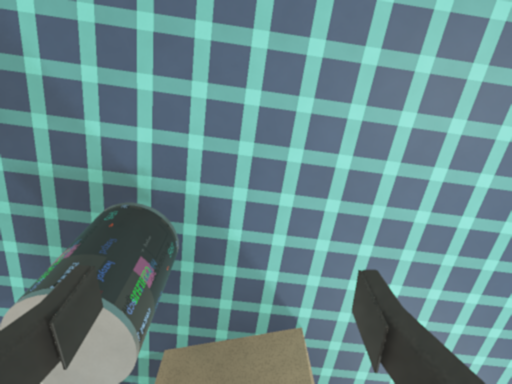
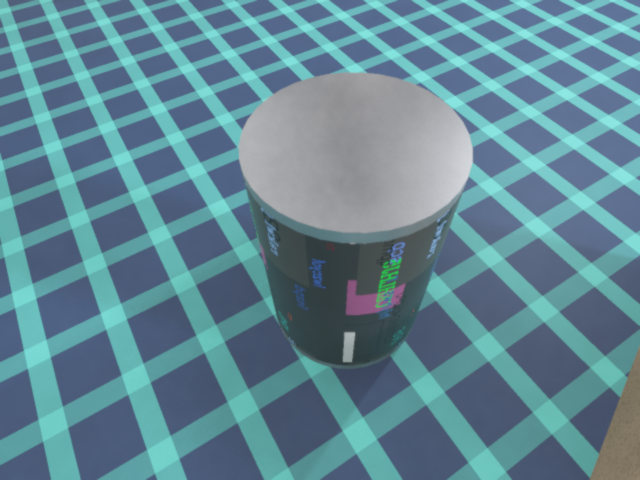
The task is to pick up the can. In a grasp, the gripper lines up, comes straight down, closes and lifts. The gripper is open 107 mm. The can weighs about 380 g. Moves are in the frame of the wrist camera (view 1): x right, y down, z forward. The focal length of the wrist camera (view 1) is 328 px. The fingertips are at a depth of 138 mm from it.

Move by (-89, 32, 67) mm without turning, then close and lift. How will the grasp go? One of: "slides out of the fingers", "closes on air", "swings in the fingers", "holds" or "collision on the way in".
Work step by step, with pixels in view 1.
Open fingertips: (8, 307) and (180, 309)
Their height above the table: 84 mm
Way in: clear.
The fingers overlap it by 26 mm from their tips.
Width at the pads: 73 mm
Once gripped, the pads press on it head-on.
Weight: about 380 g
Center of mass: (109, 282), 3 mm horizontally from the middle of where it's gripped
The pads can hold that.
Answer: holds
